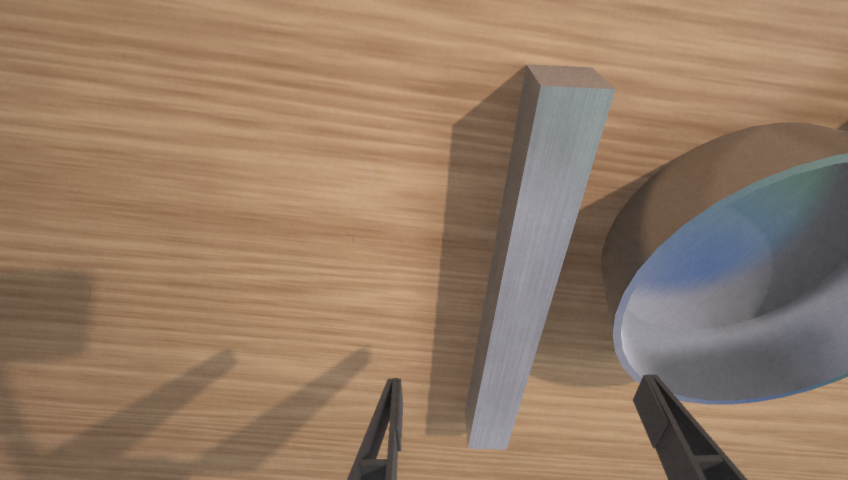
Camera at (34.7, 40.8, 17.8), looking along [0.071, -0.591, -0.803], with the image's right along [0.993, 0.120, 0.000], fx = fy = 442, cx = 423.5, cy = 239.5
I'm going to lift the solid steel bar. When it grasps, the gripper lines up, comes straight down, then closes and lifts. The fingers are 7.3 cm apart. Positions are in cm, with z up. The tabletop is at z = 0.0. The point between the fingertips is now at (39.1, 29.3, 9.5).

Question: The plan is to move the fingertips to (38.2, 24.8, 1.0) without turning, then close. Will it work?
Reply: No
